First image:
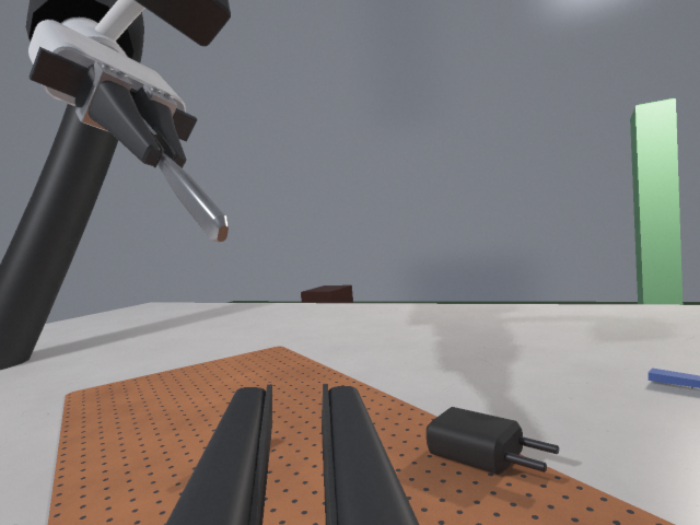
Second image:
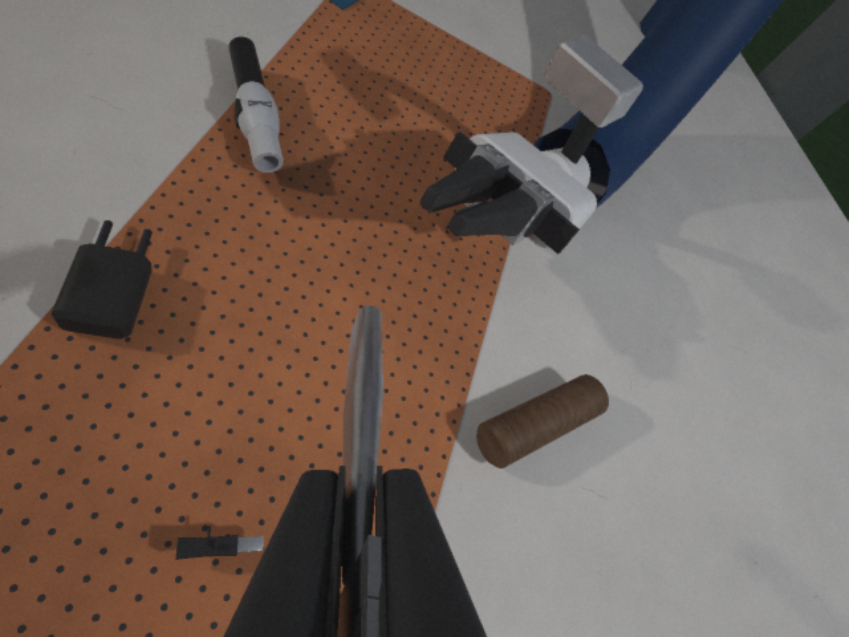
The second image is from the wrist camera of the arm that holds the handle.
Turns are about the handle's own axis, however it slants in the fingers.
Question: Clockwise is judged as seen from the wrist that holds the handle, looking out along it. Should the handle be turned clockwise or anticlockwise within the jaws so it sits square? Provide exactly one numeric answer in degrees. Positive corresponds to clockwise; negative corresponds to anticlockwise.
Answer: -18
